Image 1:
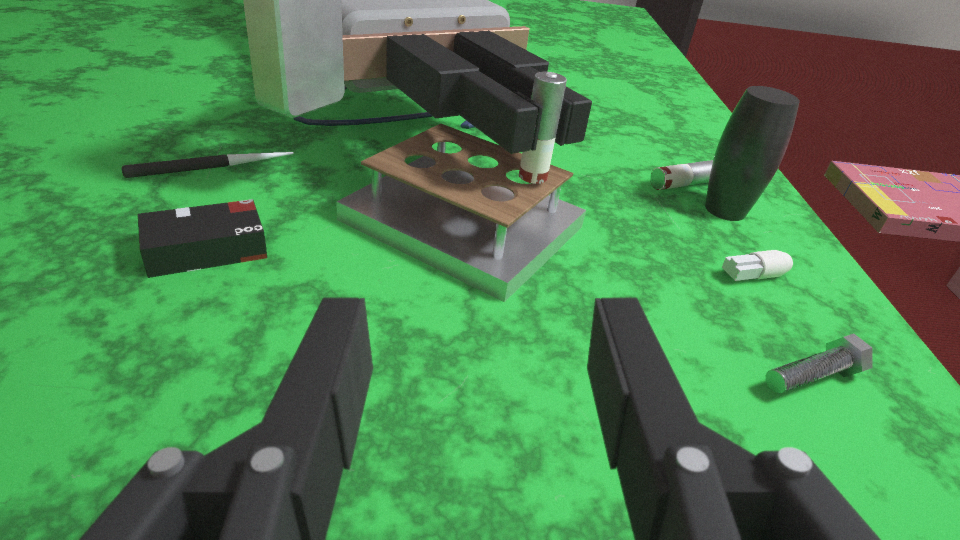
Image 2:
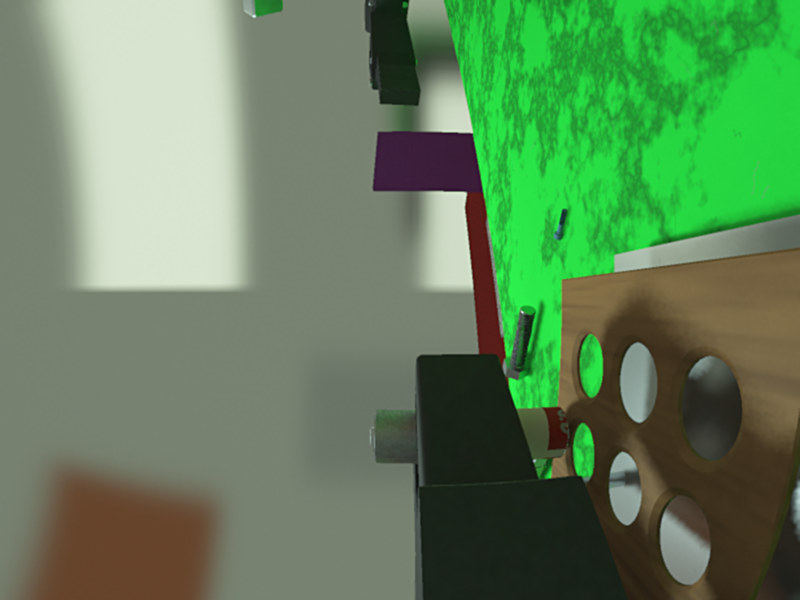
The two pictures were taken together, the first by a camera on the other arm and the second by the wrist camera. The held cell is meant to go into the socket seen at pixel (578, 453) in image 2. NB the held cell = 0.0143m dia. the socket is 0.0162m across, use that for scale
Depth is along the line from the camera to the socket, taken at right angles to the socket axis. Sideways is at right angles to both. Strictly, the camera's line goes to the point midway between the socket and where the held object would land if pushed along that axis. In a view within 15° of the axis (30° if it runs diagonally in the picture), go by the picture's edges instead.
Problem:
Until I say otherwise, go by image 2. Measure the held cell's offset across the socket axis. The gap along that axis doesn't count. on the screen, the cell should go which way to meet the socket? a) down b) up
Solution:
a
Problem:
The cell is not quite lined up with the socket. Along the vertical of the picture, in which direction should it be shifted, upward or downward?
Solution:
Downward
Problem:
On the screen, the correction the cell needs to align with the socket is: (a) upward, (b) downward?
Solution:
(b) downward
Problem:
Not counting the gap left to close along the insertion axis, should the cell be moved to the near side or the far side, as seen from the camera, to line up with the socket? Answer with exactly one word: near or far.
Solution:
near
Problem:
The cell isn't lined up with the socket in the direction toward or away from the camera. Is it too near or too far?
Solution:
Too far
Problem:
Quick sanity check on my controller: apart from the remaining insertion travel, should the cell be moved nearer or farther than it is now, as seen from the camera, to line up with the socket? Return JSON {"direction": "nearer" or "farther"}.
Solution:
{"direction": "nearer"}
